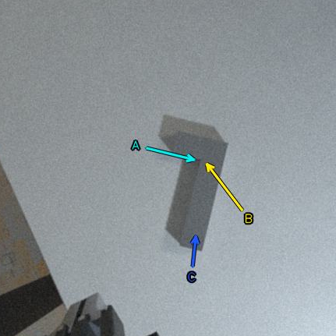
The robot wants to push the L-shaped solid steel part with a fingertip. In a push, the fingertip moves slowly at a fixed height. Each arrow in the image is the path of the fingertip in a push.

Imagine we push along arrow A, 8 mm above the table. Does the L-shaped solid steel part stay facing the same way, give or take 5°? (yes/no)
no
